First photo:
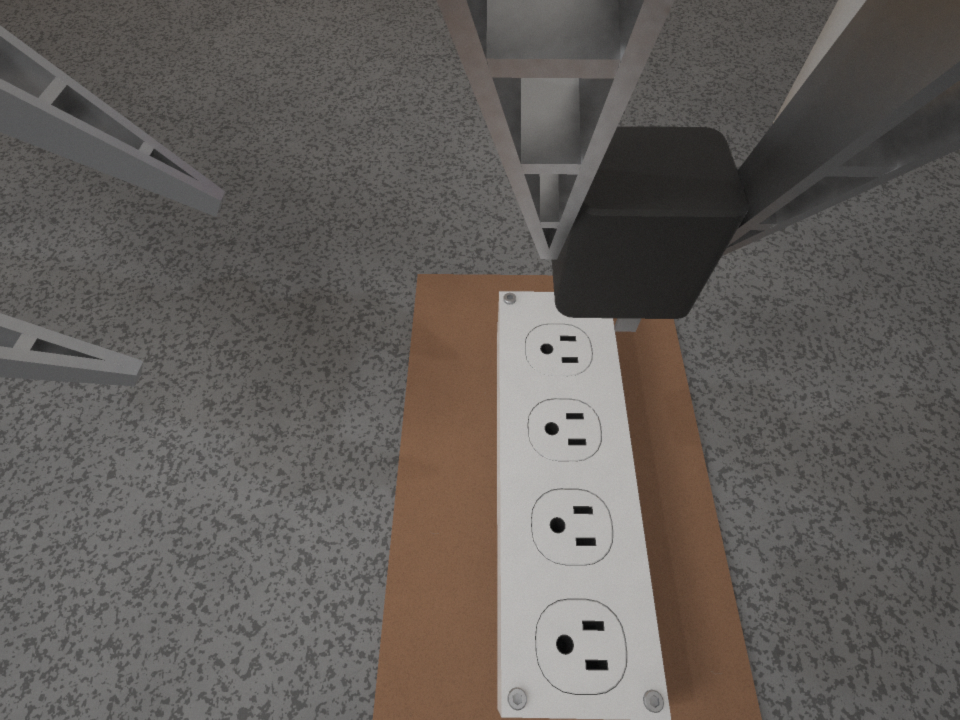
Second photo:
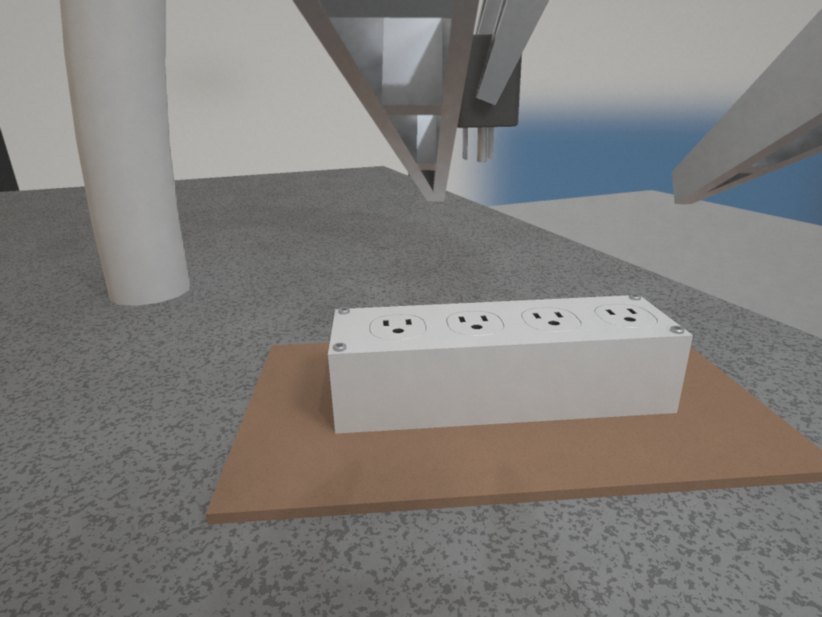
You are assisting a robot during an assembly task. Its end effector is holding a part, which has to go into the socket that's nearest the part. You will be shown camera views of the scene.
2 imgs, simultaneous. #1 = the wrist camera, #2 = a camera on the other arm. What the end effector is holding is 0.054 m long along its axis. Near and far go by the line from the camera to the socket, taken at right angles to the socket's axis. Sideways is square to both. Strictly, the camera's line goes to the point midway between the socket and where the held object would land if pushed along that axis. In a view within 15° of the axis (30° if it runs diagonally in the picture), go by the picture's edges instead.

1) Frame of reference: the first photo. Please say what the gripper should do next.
It's lined up and straight, so guide it straight in.
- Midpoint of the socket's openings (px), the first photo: (564, 428)
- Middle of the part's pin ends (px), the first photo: (604, 313)
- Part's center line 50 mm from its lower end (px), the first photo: (651, 179)
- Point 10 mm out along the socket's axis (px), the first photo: (567, 419)
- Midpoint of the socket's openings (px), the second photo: (474, 322)
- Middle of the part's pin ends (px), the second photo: (479, 160)
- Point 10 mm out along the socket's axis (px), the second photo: (475, 305)
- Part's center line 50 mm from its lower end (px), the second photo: (482, 47)
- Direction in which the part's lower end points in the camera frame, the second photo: [0.02, 0.92, 0.38]
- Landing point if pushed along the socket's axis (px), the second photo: (474, 322)
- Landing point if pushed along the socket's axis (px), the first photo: (565, 428)
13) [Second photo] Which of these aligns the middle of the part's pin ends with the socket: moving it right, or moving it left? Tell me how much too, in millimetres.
0 mm
